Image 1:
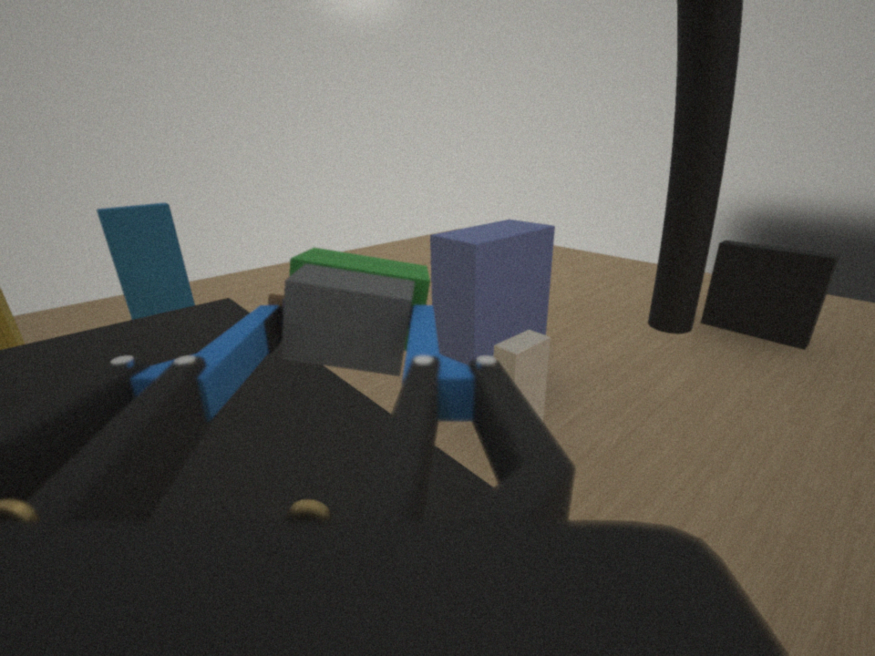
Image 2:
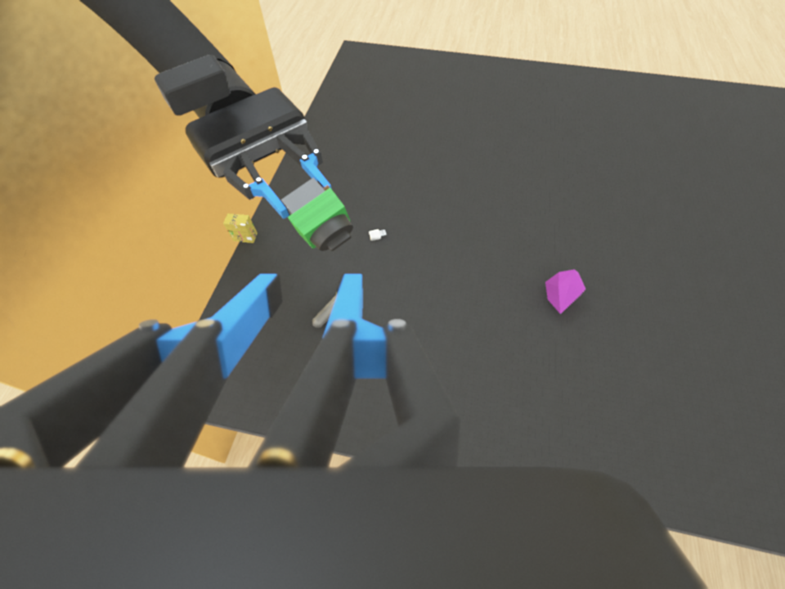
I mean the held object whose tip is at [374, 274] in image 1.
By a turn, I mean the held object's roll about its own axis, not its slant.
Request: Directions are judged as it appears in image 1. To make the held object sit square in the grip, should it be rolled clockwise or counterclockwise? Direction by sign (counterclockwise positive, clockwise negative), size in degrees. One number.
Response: 10
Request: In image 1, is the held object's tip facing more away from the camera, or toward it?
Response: Away
